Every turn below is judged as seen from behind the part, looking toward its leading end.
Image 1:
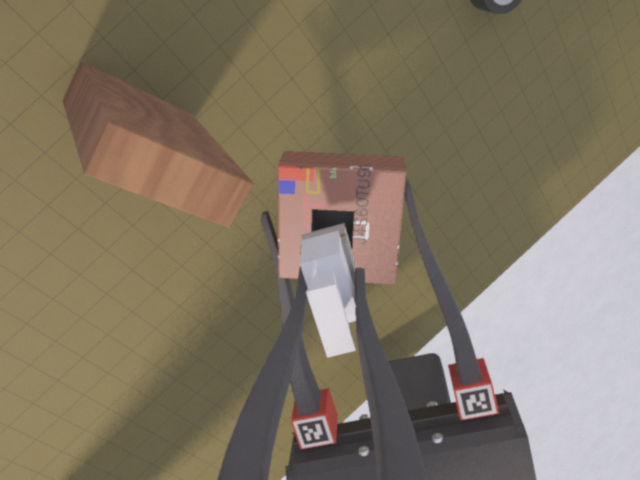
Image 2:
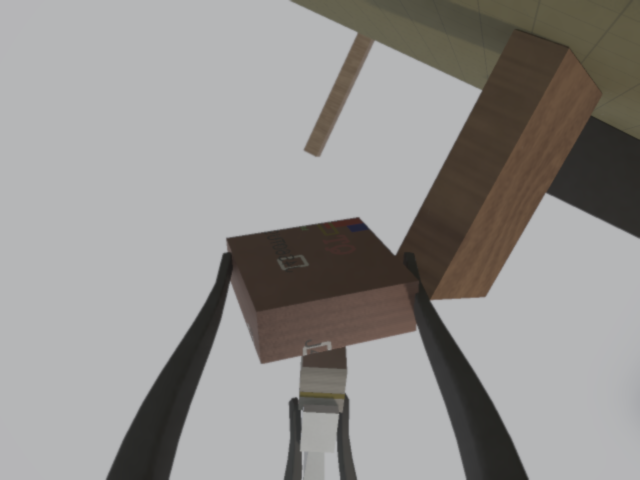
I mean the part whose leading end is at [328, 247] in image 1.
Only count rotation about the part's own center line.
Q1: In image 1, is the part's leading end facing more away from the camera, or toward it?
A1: away
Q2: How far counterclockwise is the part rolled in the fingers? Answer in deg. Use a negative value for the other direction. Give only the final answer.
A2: 18
